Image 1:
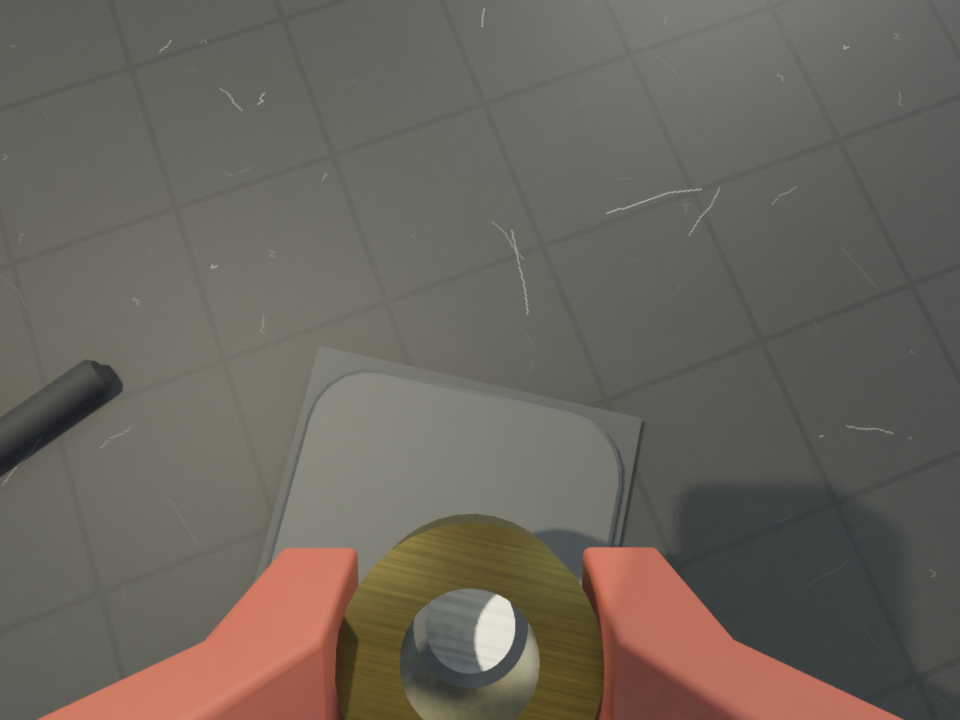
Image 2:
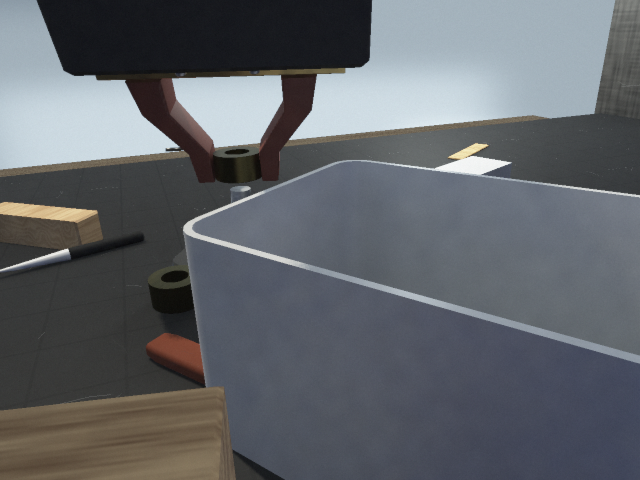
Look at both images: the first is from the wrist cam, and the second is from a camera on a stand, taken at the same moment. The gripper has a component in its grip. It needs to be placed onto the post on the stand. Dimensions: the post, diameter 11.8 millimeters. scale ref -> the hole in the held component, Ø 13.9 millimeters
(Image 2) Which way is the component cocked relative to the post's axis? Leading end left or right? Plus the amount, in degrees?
right, 1 degree
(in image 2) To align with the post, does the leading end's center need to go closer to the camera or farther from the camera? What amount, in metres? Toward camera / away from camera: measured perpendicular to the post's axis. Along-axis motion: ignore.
closer, 0.0013 m
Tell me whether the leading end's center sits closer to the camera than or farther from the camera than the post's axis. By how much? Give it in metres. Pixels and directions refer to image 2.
farther, 0.0013 m
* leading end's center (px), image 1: (470, 626)
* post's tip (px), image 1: (470, 625)
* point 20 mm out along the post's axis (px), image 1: (470, 672)
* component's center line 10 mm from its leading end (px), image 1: (470, 649)
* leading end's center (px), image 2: (239, 176)
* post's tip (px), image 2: (240, 188)
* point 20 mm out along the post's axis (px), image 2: (237, 154)
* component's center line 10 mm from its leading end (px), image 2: (237, 159)
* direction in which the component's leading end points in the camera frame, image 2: [0.04, 0.92, 0.39]
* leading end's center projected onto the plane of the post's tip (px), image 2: (240, 188)
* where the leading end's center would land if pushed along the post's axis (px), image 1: (470, 614)
